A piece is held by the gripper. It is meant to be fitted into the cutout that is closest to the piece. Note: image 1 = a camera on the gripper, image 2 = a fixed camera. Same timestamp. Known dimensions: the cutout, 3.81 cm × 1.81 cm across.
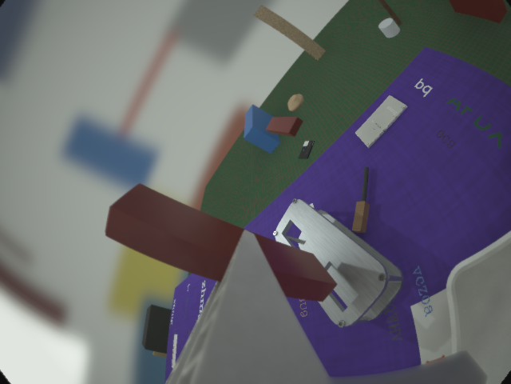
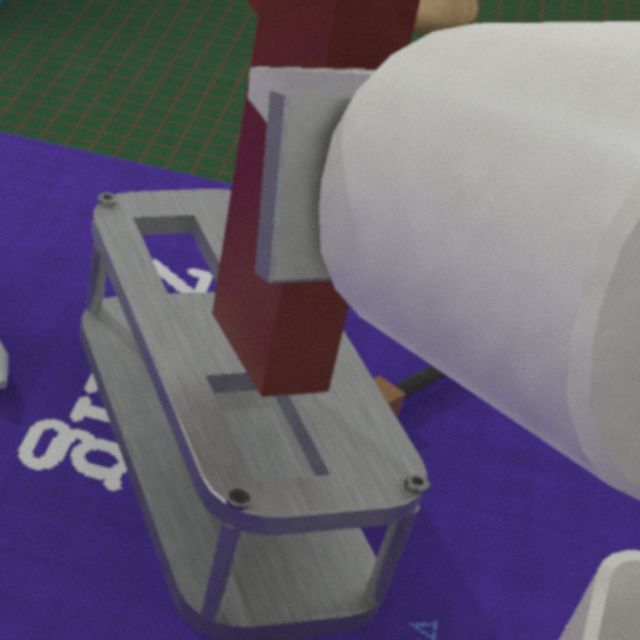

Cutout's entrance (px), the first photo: (336, 285)
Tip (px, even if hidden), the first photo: (319, 276)
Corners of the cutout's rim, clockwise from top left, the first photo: (329, 260), (359, 293), (342, 312), (316, 278)
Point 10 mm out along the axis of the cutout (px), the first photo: (327, 284)
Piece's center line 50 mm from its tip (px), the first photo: (258, 260)
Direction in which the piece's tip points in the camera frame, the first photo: [0.86, 0.41, 0.31]
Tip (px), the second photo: (267, 355)
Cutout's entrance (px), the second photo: (265, 423)
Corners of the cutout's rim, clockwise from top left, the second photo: (205, 375), (275, 370), (330, 474), (253, 481)
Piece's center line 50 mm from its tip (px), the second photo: (307, 146)
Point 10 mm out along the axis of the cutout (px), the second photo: (273, 389)
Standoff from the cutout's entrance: 13.4 mm
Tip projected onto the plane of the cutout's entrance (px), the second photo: (255, 400)
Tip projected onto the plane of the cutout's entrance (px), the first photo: (330, 278)

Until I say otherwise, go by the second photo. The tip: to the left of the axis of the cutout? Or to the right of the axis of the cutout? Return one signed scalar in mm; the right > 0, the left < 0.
-3.4

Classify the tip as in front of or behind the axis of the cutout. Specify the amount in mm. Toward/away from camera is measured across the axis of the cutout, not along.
Behind, 7.5 mm

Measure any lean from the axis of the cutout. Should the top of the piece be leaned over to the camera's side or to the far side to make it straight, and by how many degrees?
To the camera's side, 5 degrees.

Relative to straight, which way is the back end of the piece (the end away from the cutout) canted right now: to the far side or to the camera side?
Far side

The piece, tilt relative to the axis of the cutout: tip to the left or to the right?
Right

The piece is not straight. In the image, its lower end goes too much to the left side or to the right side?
right

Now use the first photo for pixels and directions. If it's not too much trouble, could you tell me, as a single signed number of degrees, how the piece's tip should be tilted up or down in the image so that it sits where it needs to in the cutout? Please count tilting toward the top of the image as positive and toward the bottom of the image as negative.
+3°

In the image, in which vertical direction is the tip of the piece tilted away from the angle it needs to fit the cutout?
Down
